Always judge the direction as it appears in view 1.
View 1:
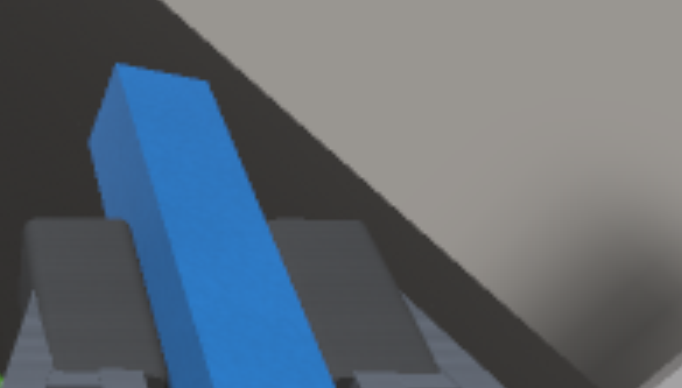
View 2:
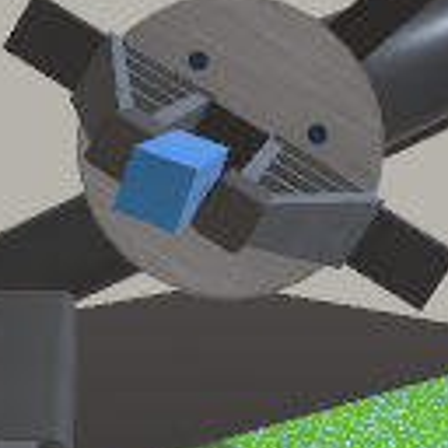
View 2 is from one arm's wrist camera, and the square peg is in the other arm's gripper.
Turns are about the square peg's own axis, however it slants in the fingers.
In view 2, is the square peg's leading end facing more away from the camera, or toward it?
Toward
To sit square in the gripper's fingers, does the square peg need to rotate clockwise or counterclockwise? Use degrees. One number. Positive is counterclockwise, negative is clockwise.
12
